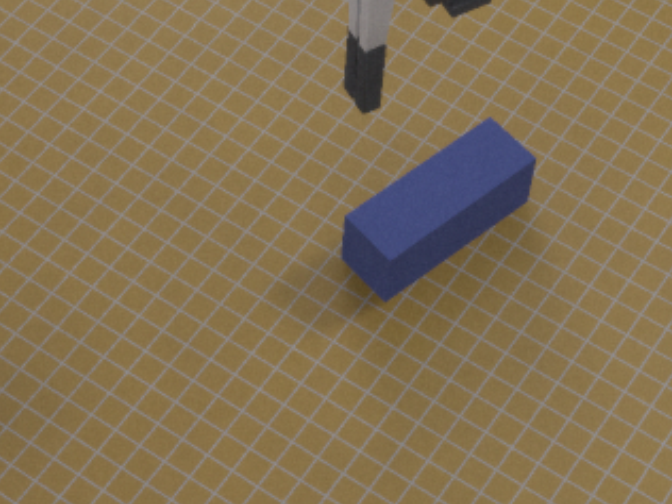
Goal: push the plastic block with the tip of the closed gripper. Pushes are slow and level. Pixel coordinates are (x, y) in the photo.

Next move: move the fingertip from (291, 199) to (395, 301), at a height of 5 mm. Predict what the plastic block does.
It slides, and turns counterclockwise by about 40° (seen from above).
